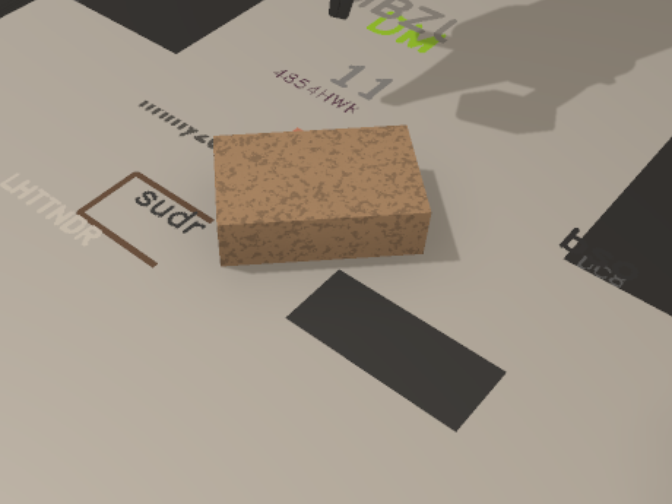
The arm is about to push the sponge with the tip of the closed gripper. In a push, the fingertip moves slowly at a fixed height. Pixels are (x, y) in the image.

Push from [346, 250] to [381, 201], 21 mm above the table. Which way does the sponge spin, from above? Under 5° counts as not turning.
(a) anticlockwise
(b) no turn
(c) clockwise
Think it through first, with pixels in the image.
In the image, it goes mostly up.
The center of mass is at [316, 193]. Projected to the push's height, it's at [316, 181].
The push's line passes right of the center of mass.
Pushing up, right of the center of mass, turns it counterclockwise.
Answer: a
